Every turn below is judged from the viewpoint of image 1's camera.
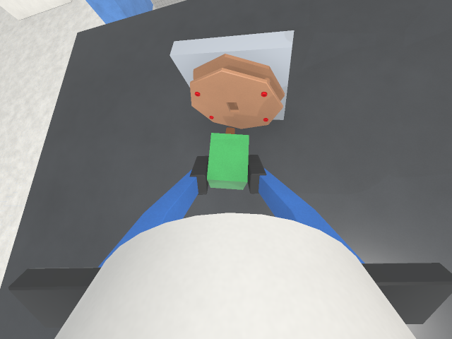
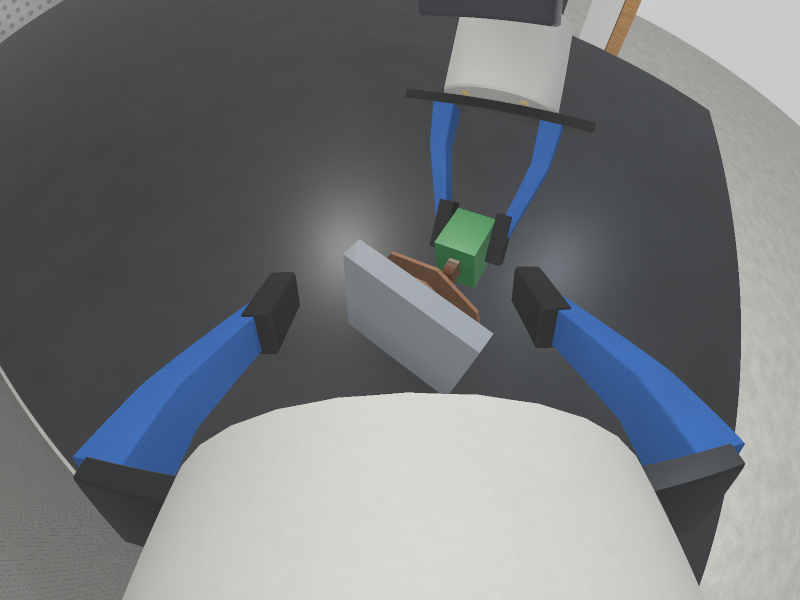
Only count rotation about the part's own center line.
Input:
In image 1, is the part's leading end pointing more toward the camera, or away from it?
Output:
away
